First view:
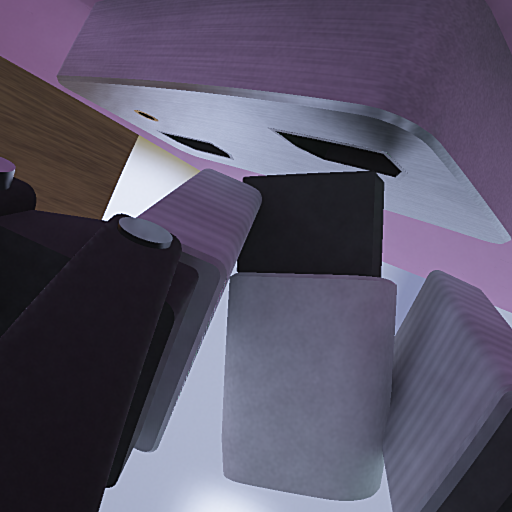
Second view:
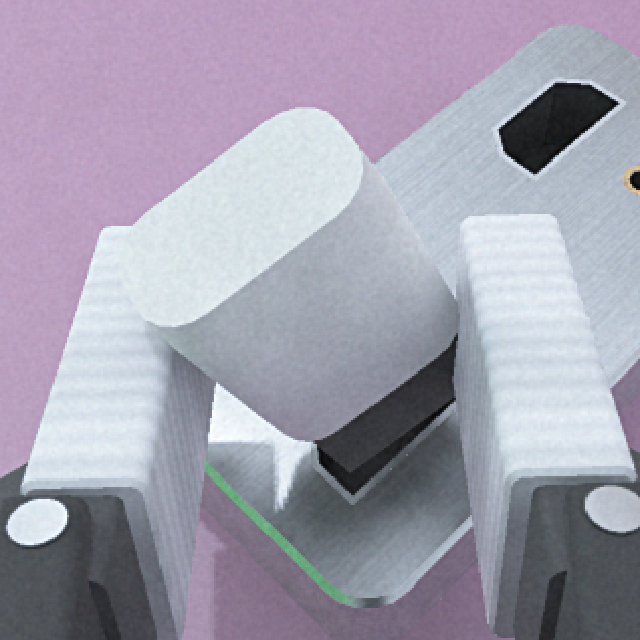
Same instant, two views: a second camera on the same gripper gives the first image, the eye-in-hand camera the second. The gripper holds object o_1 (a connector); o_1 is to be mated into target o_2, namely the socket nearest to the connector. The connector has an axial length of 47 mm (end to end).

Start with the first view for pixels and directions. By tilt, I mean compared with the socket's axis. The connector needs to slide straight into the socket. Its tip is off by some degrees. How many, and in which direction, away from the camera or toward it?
5 degrees, away from the camera.
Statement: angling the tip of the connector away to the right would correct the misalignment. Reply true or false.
true
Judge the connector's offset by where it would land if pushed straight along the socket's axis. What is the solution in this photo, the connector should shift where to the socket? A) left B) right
B
